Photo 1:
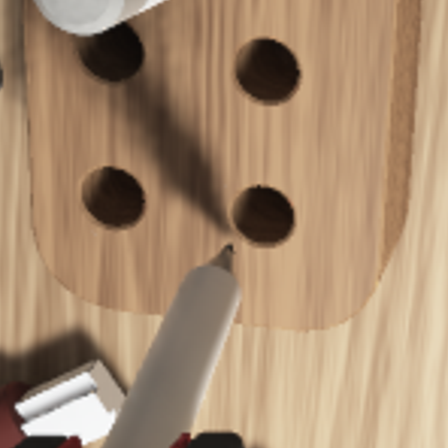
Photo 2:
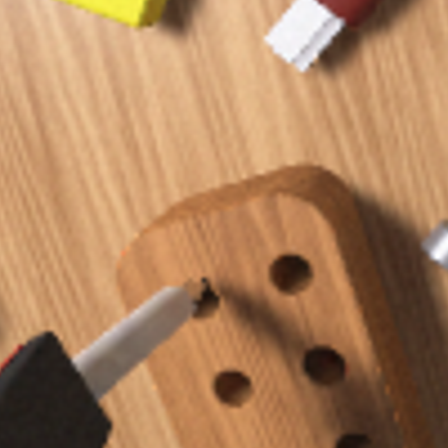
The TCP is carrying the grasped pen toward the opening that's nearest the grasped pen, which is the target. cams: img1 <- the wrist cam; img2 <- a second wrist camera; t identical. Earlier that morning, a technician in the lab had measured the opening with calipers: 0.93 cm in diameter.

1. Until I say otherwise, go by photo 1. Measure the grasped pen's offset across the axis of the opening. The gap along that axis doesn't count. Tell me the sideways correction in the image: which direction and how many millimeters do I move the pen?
Right, 5 mm
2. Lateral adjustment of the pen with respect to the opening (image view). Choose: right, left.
Right
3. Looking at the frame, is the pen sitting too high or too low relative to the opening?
Too low
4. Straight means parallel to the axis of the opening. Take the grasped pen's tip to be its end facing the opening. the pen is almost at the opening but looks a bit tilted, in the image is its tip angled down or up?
its tip is angled up.
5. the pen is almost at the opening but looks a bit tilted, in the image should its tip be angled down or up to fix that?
its tip should be angled down.
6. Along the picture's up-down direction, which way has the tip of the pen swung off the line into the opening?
Upward
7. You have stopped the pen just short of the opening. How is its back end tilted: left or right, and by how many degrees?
Right, 5°
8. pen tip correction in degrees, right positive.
5
